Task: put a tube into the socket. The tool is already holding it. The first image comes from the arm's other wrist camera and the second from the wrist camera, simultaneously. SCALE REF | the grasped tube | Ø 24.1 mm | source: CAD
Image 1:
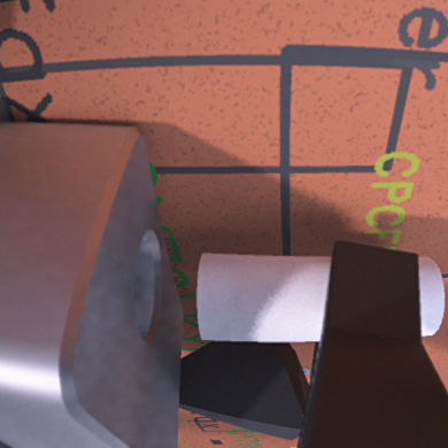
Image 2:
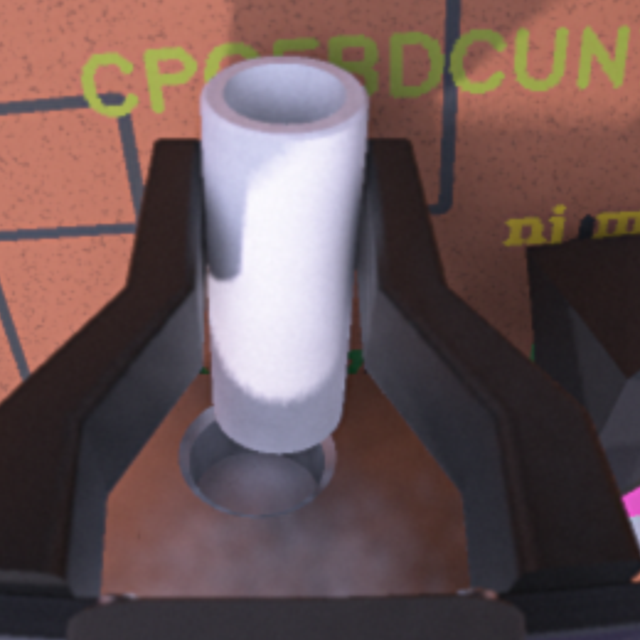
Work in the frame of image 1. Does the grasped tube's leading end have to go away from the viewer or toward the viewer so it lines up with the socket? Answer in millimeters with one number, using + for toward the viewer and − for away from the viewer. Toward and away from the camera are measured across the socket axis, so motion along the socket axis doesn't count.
3.5

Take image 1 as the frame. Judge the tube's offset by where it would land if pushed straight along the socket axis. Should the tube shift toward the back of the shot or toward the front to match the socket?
Toward the front

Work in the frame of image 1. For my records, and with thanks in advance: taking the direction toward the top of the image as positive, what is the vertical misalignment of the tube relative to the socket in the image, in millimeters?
-1.6 mm

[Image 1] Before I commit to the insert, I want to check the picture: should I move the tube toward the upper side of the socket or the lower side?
Move it toward the upper side in the picture.
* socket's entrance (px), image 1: (149, 287)
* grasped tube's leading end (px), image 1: (203, 296)
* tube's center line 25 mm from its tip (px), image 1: (292, 299)
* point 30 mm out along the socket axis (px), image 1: (257, 292)
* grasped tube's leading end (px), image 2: (277, 403)
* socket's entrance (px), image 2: (257, 453)
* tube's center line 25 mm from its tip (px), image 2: (280, 305)
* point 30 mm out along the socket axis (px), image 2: (257, 347)
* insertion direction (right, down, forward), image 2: [0.00, 0.79, 0.61]
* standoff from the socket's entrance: 14.6 mm
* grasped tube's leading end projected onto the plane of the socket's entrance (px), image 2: (276, 451)
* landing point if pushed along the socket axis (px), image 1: (152, 293)

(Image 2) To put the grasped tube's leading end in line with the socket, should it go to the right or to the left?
left

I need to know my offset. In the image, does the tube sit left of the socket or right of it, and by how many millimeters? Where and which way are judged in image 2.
Right of it, 3.9 mm
